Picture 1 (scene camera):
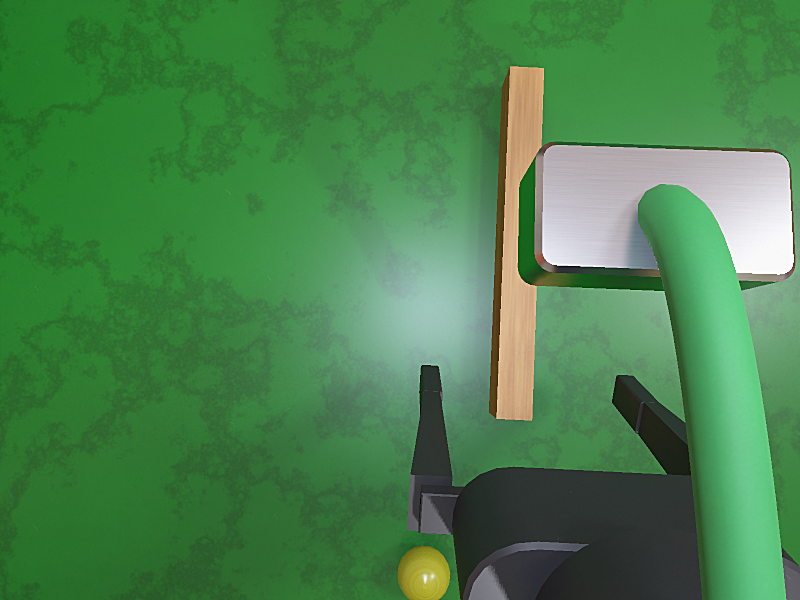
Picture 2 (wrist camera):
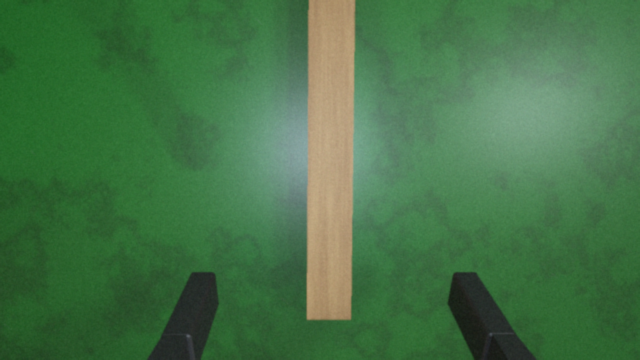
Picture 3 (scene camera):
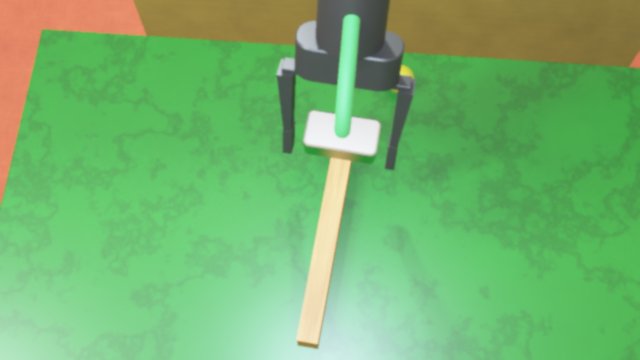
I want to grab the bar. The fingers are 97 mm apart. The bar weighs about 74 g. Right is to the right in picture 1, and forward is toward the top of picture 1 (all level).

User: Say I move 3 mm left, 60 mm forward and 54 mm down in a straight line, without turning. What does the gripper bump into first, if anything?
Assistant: The table
